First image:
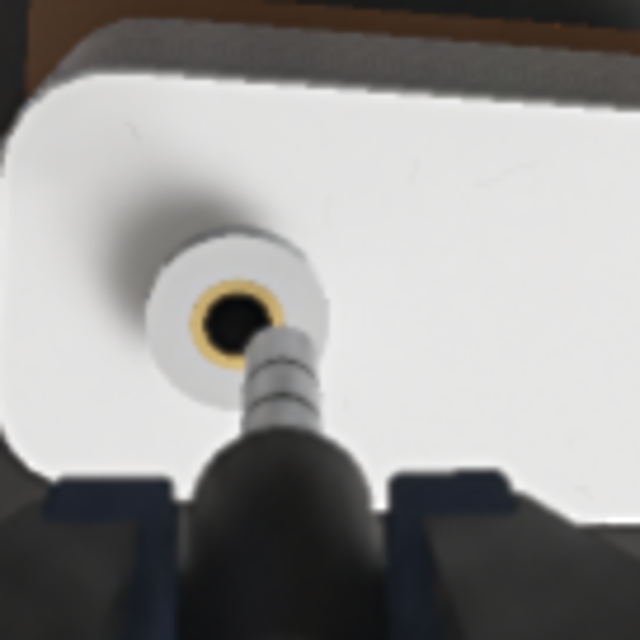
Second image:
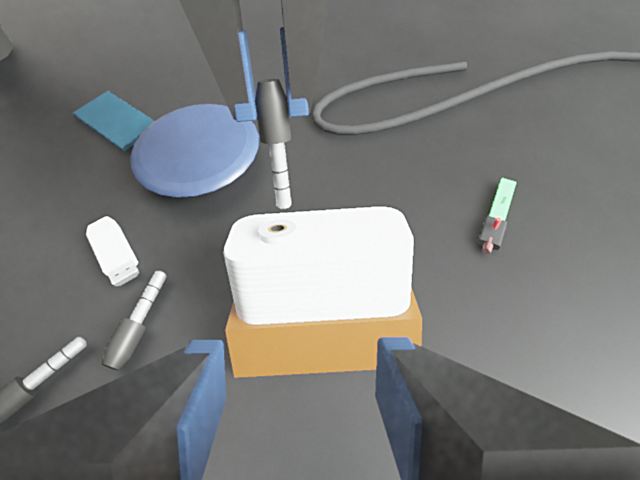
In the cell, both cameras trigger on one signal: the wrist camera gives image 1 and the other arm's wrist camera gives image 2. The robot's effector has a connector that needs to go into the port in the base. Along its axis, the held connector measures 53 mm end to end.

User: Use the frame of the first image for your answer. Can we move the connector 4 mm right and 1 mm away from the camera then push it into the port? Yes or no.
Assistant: No. That move goes the wrong way. Shift the connector 4 mm left and 1 mm away from the camera. Then slide it straight in.
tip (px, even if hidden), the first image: (281, 356)
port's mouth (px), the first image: (237, 324)
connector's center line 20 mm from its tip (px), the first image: (281, 451)
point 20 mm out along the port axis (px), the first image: (231, 406)
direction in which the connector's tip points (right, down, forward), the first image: [-0.05, -0.19, 0.98]
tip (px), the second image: (284, 206)
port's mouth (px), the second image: (277, 228)
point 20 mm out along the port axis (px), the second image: (272, 187)
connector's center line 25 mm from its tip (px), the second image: (277, 151)
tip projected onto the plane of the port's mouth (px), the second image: (286, 226)
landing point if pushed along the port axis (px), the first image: (281, 318)

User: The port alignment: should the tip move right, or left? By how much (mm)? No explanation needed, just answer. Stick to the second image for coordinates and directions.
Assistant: left, 4 mm

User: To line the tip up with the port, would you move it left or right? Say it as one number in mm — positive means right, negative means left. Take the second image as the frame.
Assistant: -4
